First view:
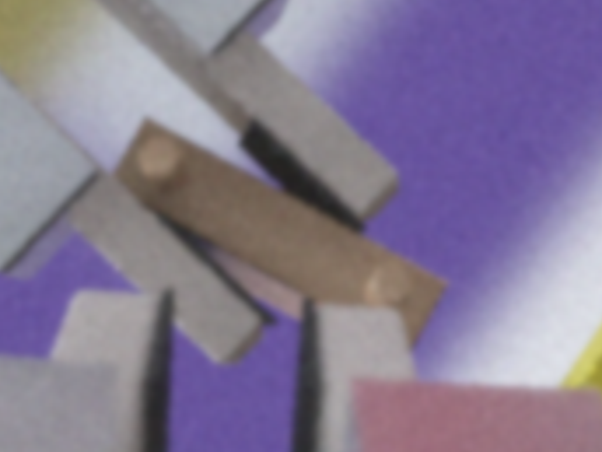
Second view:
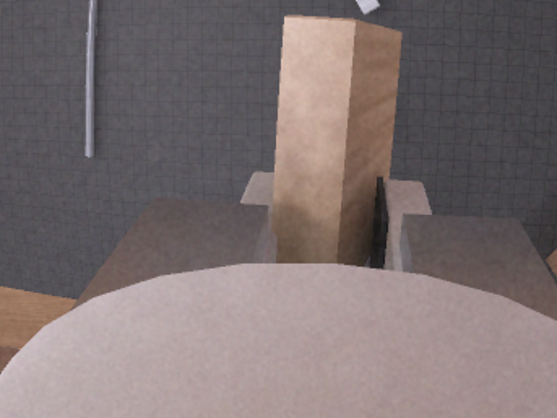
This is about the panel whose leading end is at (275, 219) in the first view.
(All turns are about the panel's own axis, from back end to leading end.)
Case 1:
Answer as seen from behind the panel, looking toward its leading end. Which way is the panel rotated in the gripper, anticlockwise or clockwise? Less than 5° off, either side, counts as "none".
Clockwise
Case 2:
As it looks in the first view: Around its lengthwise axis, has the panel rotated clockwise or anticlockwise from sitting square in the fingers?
Anticlockwise
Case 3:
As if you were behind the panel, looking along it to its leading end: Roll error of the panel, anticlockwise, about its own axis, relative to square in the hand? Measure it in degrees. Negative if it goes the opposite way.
-14
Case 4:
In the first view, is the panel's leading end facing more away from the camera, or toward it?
Toward
